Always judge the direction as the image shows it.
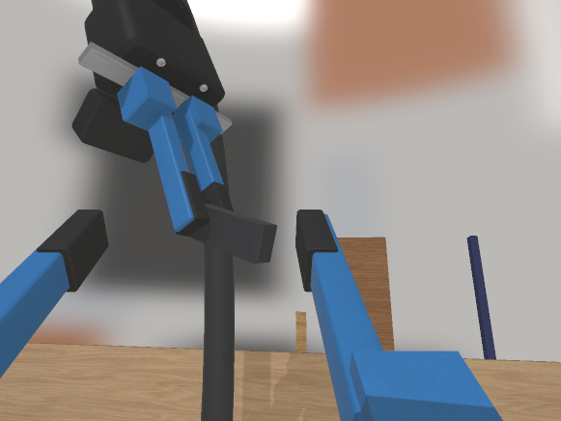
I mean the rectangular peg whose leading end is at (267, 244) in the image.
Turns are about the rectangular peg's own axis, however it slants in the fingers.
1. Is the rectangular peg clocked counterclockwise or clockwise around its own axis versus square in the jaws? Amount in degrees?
8° counterclockwise

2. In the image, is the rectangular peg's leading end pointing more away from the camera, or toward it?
Toward
